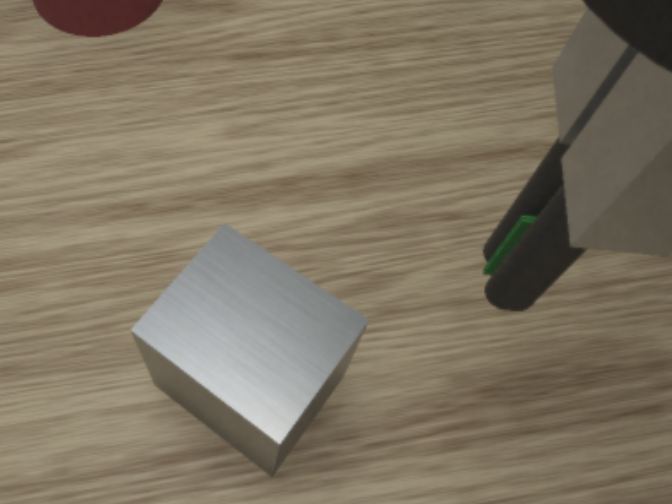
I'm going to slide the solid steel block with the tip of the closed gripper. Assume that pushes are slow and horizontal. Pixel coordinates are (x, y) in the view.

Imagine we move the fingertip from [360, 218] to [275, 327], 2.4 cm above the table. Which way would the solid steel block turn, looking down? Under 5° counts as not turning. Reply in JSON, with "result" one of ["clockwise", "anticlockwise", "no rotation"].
{"result": "no rotation"}
